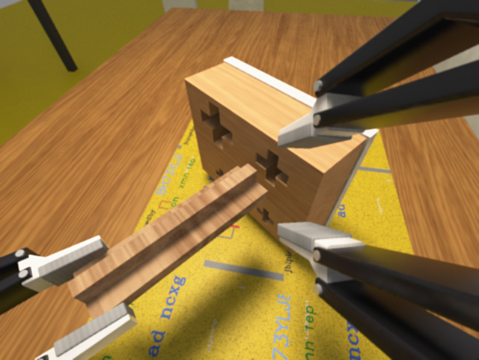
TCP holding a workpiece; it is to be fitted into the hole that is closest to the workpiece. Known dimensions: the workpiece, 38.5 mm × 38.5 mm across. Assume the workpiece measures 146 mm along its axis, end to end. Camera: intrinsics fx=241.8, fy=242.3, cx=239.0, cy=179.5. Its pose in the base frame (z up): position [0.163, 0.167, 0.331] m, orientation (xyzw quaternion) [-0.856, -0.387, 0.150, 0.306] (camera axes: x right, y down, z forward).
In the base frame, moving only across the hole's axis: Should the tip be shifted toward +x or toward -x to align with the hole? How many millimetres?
1 mm +x
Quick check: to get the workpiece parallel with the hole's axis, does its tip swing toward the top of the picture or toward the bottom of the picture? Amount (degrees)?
0 deg
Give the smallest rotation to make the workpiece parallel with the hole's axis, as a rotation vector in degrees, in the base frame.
[0, 0, 0]
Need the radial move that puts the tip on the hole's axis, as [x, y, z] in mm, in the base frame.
[0.5, 0.0, 0.5]
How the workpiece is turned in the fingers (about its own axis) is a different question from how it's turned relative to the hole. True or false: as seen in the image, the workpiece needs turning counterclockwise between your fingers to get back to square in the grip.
False
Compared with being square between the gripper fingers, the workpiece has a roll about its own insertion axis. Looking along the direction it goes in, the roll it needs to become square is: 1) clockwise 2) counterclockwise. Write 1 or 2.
1
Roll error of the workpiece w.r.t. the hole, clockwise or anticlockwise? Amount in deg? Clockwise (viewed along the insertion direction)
0 deg
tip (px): (251, 181)
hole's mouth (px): (270, 168)
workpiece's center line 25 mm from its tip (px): (230, 196)
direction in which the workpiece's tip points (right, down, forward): [0.75, -0.52, 0.41]
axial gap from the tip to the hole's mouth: 23 mm
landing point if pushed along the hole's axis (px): (270, 168)
